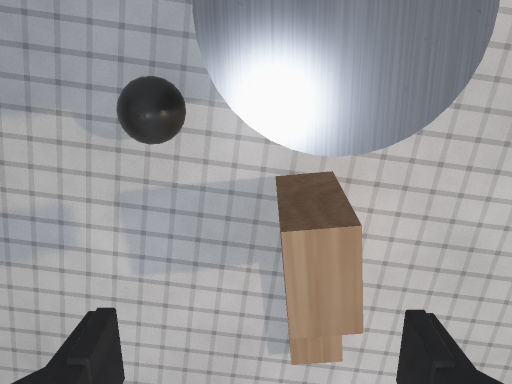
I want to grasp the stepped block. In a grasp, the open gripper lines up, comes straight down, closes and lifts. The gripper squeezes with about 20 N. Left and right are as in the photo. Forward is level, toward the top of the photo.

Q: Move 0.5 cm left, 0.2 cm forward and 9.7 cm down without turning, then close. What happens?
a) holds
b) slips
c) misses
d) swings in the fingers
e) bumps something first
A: e

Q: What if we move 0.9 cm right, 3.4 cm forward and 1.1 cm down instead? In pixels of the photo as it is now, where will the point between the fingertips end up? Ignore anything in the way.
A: [294, 220]

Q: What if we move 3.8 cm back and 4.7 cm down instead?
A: [260, 344]

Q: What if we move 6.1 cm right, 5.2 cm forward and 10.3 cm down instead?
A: [390, 106]
